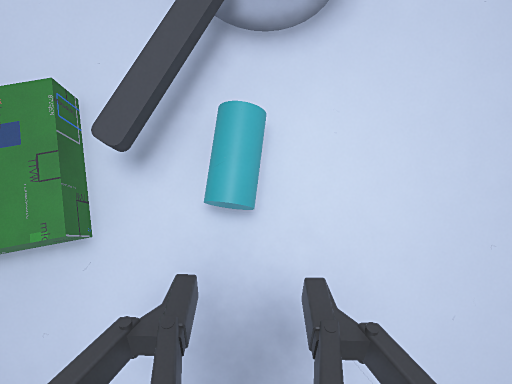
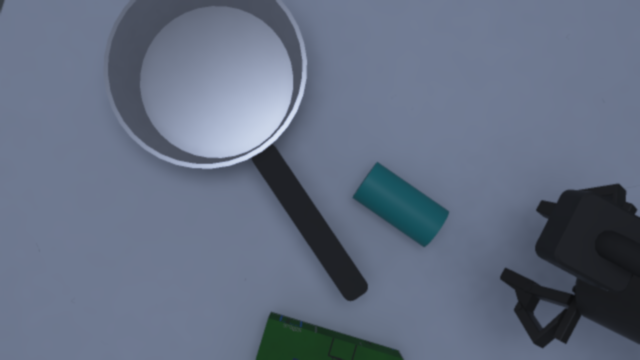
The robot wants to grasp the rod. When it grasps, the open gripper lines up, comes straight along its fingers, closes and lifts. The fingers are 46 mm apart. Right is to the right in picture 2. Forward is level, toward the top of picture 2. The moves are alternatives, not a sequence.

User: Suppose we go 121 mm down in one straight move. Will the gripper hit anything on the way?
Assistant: Yes.

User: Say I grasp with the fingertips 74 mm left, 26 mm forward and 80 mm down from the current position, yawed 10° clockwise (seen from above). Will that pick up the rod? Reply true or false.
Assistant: true

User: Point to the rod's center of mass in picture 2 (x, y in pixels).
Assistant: (400, 204)

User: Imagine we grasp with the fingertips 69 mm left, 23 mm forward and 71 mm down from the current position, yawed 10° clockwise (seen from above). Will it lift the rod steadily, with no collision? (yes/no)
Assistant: no

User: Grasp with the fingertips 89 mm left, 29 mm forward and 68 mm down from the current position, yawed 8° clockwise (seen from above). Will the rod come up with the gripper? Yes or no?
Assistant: No

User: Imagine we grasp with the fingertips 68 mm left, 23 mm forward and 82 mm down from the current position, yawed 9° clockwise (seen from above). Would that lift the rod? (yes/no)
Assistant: yes

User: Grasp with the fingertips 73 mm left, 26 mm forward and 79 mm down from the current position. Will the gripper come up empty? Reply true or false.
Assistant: false

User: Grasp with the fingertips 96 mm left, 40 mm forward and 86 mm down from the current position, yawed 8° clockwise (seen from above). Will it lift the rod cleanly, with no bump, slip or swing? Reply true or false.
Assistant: true

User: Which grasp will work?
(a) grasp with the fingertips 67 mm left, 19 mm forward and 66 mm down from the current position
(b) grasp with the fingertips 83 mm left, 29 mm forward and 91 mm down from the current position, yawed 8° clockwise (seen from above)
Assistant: (b)
